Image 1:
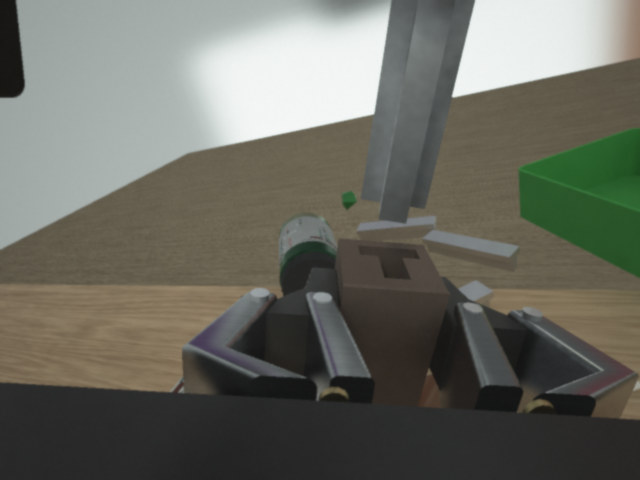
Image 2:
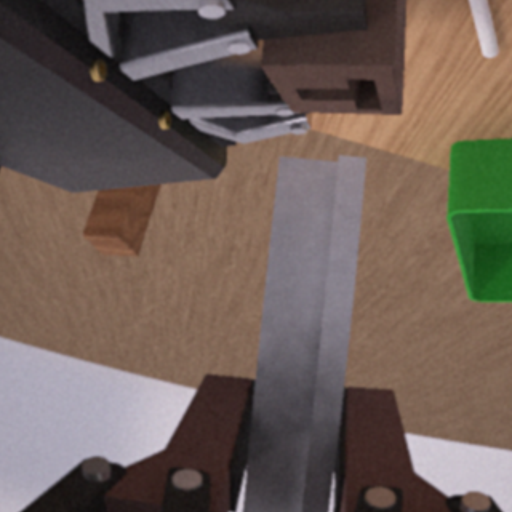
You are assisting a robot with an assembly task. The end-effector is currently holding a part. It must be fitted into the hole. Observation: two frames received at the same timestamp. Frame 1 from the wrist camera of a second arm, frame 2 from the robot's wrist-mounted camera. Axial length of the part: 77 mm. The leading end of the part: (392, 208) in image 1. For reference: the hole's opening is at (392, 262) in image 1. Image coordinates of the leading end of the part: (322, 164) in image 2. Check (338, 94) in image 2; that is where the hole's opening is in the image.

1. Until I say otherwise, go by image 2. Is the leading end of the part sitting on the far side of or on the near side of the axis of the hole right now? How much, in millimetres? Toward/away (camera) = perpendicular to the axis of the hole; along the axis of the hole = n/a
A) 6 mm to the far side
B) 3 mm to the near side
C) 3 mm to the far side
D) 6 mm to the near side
B
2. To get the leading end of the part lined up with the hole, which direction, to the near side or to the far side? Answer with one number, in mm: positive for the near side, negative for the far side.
-3
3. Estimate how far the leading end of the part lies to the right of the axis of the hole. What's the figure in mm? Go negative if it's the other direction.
-2
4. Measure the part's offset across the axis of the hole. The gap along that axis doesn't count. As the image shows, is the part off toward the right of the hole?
No
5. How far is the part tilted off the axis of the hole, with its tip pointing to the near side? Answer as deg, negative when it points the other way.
+1
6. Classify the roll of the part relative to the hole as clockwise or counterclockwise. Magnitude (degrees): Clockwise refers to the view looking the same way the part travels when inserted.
10° clockwise
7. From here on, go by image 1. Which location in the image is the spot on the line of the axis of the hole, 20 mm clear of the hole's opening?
(405, 194)
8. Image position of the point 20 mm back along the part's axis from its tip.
(408, 128)
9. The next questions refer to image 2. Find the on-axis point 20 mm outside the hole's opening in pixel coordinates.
(330, 185)
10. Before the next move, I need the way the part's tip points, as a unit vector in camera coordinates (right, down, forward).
[0.10, -0.99, 0.06]
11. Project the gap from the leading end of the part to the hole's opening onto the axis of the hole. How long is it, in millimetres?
16 mm
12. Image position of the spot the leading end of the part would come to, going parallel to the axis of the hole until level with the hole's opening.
(328, 89)
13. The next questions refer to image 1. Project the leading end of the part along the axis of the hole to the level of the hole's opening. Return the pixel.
(382, 264)
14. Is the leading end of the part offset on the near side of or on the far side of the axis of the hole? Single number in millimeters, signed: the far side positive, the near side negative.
-2
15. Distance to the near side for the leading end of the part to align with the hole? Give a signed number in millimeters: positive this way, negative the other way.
-2
